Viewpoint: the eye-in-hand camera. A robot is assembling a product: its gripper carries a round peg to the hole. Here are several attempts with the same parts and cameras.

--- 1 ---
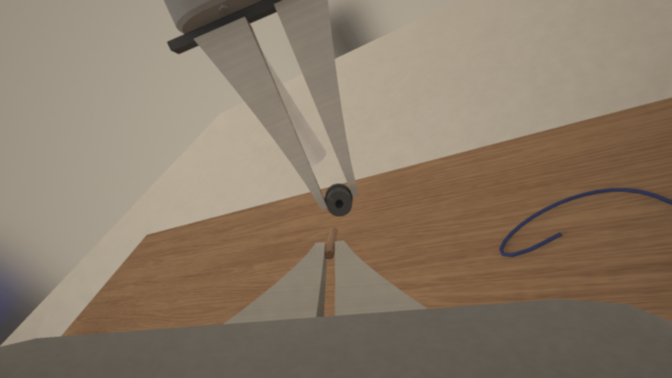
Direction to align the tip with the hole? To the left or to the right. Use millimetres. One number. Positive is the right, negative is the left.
+3

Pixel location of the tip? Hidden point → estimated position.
(334, 230)

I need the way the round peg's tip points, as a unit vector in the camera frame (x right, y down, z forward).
[0.04, -0.09, 1.00]

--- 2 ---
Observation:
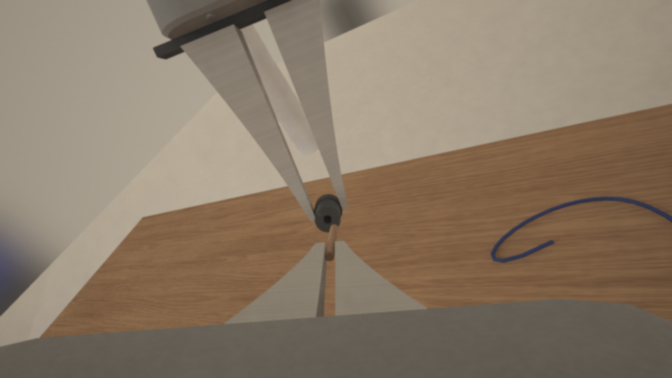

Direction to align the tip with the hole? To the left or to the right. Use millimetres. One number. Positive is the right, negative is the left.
-4

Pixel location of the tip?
(334, 228)

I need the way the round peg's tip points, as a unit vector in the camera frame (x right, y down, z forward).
[0.04, -0.13, 0.99]
